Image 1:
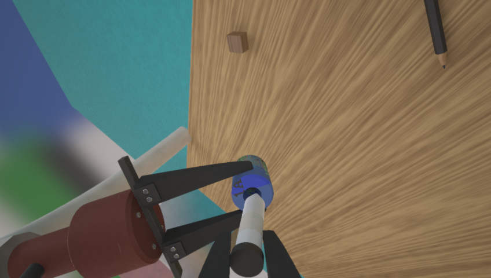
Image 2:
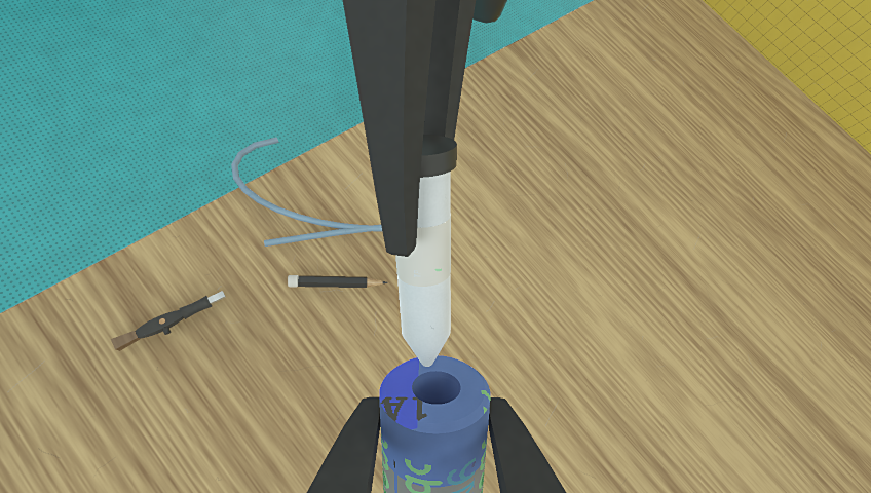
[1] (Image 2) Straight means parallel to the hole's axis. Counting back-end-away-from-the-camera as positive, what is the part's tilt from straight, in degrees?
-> -8 degrees

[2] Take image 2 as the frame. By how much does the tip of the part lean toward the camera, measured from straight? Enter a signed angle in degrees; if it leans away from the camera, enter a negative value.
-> -8°

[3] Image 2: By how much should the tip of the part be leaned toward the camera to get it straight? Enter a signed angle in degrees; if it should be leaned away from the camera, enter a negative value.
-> 8°

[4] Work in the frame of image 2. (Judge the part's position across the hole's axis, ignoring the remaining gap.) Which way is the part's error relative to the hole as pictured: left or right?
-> Left

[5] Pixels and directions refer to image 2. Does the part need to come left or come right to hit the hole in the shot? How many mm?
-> Right, 3.2 mm

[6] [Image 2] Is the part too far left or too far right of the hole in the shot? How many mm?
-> Left, 3.2 mm

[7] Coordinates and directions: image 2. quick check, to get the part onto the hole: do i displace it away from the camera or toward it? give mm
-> toward the camera, 3.9 mm

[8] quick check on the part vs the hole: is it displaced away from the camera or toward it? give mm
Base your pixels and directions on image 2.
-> away from the camera, 3.9 mm

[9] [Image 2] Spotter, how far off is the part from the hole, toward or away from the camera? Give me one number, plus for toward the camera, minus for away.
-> -3.9 mm

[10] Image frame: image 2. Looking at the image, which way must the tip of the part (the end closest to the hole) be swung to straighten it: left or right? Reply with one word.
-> left

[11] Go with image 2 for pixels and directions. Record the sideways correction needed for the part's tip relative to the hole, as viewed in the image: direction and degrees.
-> Left, 2°

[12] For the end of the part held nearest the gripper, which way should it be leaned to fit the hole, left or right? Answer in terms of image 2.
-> right
